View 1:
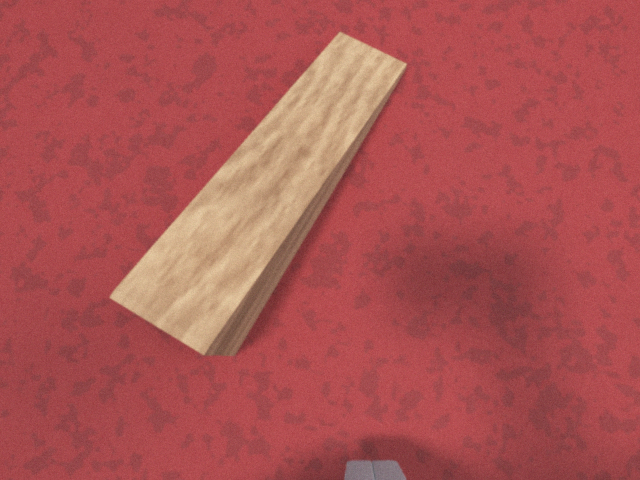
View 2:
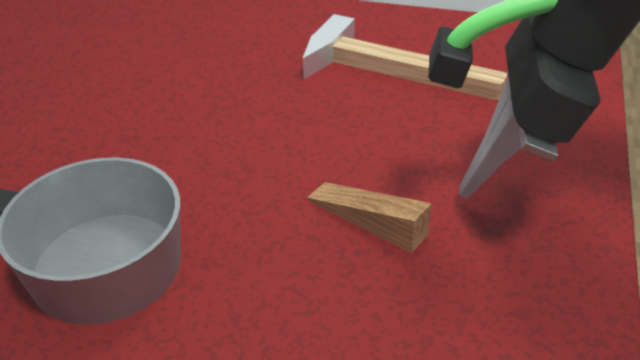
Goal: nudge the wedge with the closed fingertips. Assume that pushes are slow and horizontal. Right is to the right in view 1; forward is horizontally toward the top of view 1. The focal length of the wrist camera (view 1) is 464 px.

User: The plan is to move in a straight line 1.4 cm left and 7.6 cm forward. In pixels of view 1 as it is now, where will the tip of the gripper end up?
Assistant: [312, 159]

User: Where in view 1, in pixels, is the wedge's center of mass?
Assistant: [262, 210]

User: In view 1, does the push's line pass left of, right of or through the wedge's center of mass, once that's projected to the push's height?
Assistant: Right of it

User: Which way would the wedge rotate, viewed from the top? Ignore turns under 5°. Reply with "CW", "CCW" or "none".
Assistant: CCW

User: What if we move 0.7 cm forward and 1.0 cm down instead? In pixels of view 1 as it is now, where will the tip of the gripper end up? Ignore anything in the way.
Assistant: [366, 432]

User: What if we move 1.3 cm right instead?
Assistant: [428, 472]
